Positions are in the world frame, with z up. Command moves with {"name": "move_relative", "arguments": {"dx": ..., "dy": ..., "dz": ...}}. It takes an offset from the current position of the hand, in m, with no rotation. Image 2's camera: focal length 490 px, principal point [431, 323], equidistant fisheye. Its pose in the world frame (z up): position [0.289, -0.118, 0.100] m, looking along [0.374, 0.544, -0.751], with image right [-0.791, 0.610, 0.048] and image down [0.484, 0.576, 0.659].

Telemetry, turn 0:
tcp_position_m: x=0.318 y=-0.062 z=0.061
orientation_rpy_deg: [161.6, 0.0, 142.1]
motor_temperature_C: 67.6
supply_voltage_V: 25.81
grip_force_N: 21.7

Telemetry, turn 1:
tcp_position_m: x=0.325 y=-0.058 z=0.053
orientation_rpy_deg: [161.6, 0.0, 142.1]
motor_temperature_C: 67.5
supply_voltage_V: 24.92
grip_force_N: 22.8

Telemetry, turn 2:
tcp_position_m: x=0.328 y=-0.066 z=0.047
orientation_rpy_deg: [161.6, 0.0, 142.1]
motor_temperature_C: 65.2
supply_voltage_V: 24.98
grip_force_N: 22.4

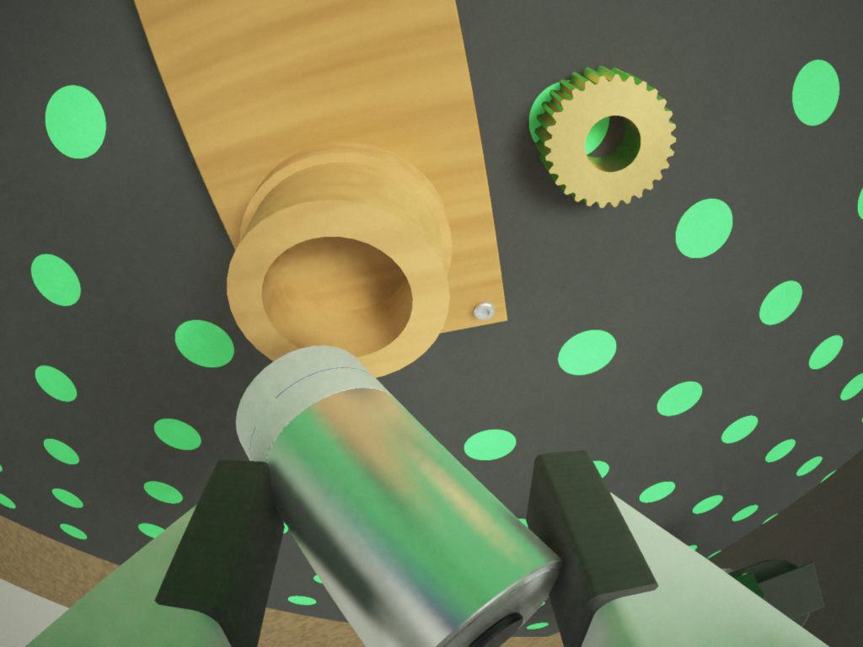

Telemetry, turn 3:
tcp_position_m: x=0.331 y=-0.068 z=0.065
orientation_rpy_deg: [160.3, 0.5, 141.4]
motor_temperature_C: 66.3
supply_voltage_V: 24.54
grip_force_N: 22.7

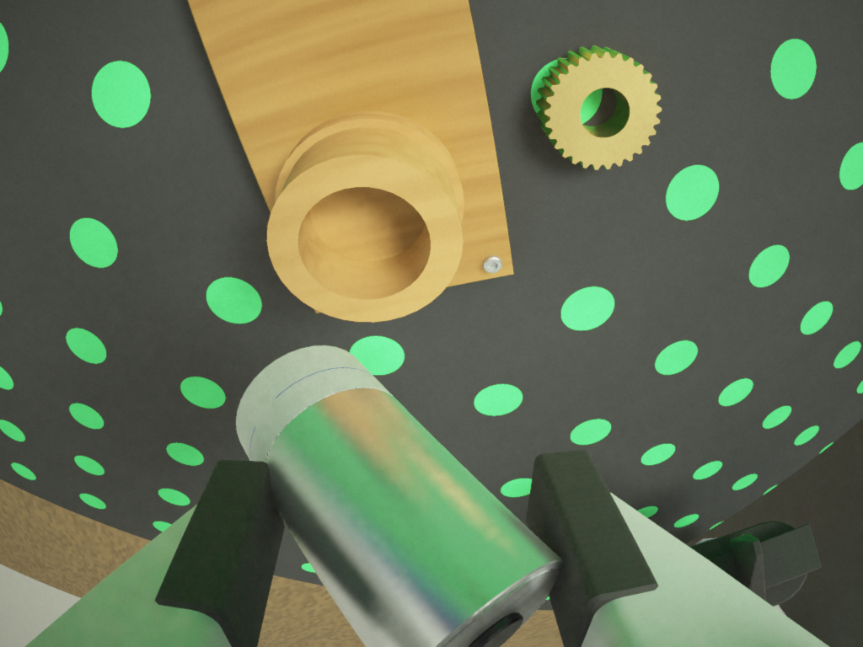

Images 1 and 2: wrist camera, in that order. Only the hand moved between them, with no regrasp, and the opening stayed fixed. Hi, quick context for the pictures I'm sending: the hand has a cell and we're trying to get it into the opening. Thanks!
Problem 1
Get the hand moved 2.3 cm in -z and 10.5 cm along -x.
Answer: {"name": "move_relative", "arguments": {"dx": -0.105, "dy": 0.000, "dz": -0.023}}
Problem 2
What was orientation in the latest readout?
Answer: [160.3, 0.5, 141.4]
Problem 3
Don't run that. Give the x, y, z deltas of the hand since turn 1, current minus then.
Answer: x=0.006 y=-0.010 z=0.012
